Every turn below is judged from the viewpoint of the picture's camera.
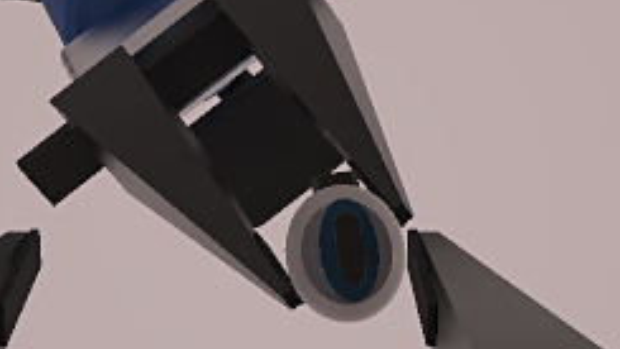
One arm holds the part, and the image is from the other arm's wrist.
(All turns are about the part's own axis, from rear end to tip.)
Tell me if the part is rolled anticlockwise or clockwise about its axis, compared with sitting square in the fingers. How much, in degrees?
clockwise, 30°
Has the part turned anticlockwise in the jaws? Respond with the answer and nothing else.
no
